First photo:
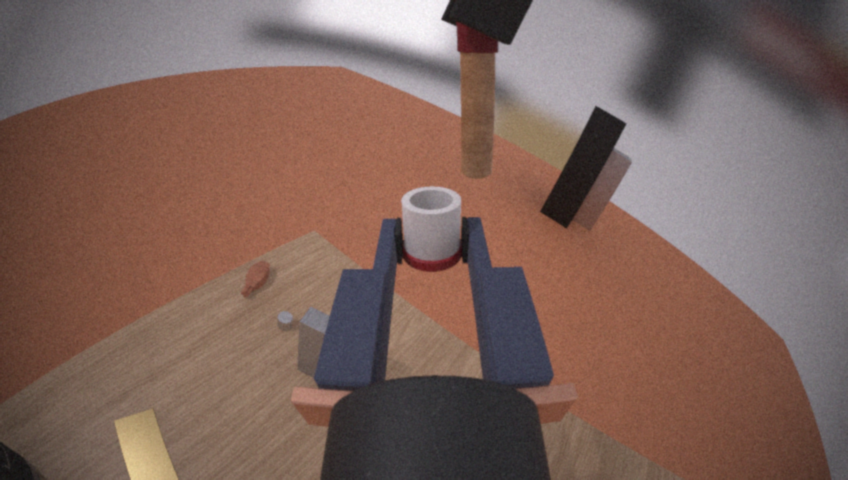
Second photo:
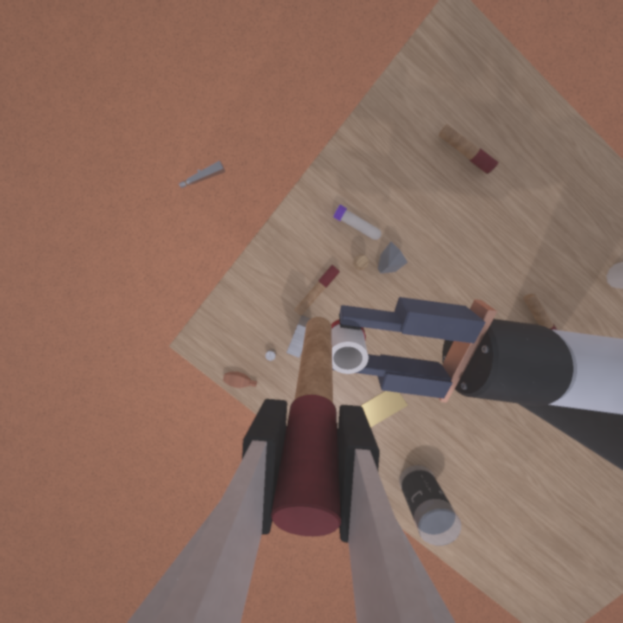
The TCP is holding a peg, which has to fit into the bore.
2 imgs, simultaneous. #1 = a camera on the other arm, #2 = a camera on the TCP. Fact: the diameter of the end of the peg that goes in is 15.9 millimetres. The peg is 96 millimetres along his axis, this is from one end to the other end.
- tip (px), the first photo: (476, 173)
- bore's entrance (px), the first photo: (431, 199)
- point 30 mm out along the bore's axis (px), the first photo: (430, 135)
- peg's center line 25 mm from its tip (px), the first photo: (477, 126)
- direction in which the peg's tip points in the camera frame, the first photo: [0.04, 0.80, 0.59]
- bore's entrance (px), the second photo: (347, 358)
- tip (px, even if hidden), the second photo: (318, 326)
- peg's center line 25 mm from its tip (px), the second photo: (317, 351)
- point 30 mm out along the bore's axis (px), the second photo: (350, 392)
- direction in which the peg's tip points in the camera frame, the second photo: [0.06, -0.48, 0.88]
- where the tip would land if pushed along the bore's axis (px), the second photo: (319, 324)
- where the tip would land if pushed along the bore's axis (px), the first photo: (476, 178)
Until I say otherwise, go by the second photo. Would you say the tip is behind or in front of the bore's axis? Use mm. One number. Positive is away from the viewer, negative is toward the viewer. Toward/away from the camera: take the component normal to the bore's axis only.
-26.6
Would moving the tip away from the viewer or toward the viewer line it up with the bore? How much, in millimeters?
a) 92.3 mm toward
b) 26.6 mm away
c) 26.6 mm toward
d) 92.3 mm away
b
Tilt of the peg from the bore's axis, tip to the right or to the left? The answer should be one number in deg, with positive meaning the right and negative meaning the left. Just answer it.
-1
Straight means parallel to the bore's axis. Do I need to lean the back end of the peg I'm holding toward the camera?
Yes.
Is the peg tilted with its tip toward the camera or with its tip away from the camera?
It's tilted 2° with its tip toward the camera.
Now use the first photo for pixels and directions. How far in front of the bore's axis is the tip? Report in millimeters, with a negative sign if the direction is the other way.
-24.6
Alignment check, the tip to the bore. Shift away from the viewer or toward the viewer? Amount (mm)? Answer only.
24.6 mm toward
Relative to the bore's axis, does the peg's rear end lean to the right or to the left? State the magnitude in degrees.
1 deg left
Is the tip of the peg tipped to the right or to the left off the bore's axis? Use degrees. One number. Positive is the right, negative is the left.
1
